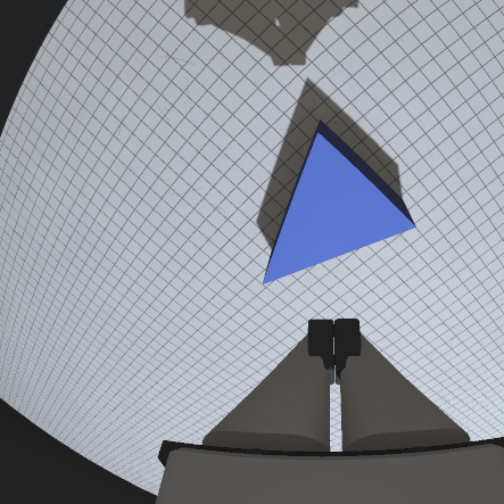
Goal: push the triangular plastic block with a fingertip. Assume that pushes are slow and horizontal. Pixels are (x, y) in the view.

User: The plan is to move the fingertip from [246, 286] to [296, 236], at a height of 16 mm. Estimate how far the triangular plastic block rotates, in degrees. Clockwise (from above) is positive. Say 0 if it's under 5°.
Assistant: 0
